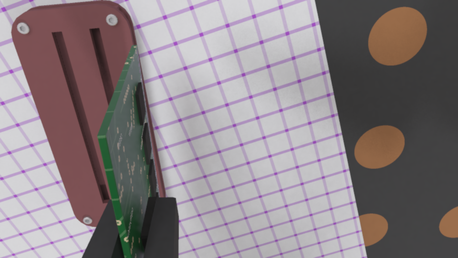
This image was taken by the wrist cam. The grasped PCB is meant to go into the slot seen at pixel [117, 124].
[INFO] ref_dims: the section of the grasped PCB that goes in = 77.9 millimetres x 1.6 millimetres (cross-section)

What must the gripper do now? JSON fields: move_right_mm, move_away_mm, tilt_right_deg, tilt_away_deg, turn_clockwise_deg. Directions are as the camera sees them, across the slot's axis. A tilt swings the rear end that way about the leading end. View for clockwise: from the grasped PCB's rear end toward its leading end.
{"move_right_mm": -14.4, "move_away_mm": 5.9, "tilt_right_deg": -1, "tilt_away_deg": 2, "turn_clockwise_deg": -2}
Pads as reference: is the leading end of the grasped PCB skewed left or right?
left
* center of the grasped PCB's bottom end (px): (150, 149)
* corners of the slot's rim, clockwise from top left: (89, 28), (99, 27), (140, 199), (132, 200)
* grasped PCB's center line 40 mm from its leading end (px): (141, 223)
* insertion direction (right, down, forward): [-0.08, -0.49, 0.87]
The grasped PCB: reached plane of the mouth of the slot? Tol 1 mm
no
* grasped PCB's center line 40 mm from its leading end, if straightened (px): (137, 226)
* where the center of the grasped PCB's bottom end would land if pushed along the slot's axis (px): (155, 121)
